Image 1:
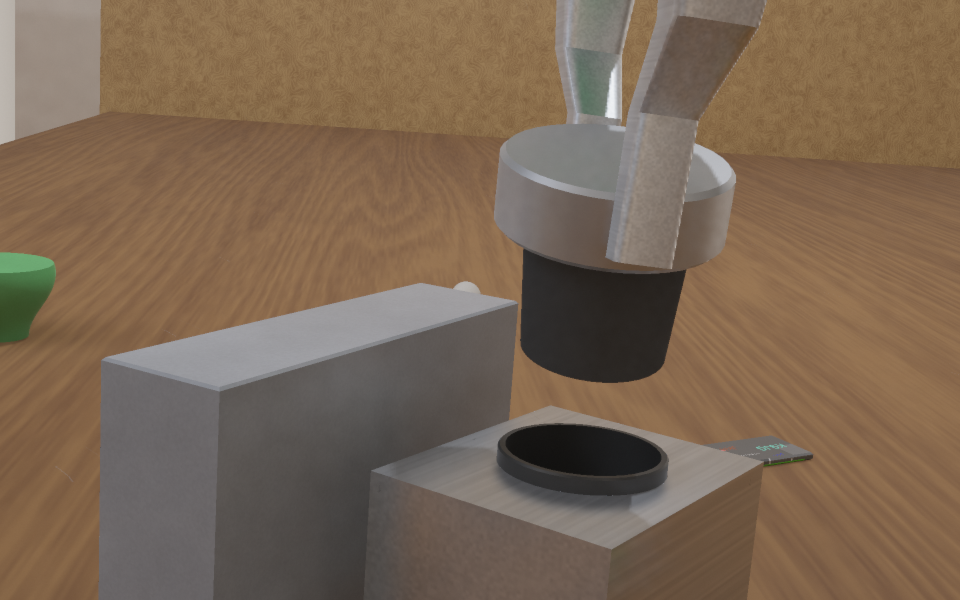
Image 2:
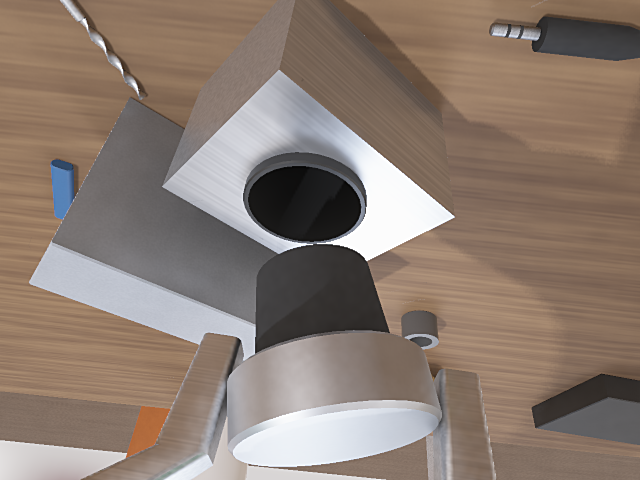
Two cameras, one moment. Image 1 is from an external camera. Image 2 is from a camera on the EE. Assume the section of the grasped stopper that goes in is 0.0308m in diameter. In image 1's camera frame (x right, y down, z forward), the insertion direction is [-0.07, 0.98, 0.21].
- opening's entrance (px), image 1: (583, 448)
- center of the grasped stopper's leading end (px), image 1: (592, 348)
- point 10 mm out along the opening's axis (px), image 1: (587, 401)
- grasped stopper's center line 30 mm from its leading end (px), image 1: (611, 203)
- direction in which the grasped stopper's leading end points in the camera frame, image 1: [-0.08, 0.91, 0.41]
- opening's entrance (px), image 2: (304, 207)
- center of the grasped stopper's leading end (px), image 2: (313, 277)
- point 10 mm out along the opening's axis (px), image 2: (300, 235)
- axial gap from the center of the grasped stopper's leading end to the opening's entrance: 22.0 mm
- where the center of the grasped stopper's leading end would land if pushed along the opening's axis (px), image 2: (320, 211)
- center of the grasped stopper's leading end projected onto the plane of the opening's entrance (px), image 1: (582, 455)
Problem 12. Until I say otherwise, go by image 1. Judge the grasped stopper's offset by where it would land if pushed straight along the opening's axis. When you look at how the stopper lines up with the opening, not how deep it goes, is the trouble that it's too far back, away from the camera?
No
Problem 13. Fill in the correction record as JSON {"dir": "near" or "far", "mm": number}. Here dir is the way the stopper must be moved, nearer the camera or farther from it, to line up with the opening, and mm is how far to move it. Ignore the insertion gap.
{"dir": "far", "mm": 4.5}
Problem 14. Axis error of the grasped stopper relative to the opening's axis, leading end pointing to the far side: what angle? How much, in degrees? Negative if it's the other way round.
12
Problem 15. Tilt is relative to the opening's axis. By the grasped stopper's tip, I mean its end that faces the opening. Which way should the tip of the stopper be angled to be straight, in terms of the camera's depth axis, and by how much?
Toward the camera, 12°
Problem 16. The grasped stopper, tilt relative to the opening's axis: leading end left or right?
left
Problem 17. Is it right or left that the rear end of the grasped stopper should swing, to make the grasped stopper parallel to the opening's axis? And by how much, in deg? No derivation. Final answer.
left, 2°
